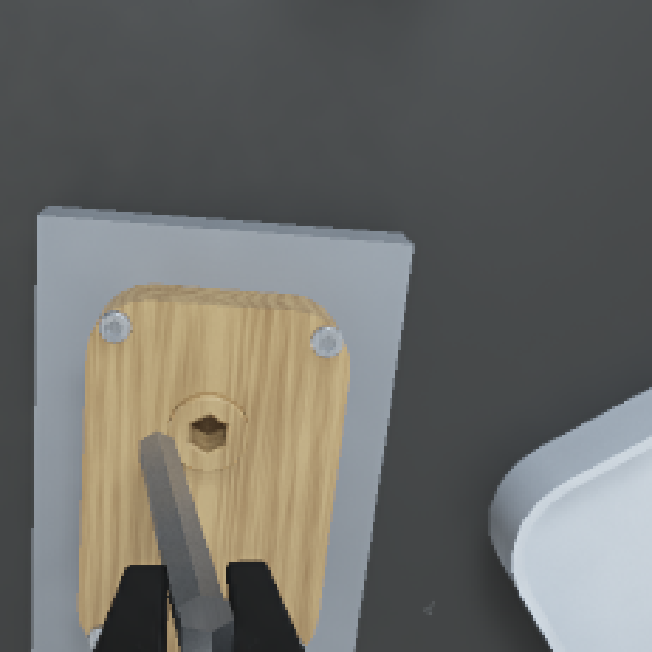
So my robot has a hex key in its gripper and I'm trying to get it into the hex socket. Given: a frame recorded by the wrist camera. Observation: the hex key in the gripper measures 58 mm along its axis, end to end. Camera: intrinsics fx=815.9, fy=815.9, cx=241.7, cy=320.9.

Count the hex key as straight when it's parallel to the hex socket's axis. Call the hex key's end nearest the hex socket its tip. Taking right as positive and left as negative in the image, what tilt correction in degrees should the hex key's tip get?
10°

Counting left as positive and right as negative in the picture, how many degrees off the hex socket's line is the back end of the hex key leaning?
-10°

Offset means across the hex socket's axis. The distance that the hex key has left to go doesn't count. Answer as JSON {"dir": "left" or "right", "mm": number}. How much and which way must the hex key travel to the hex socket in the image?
{"dir": "right", "mm": 10}
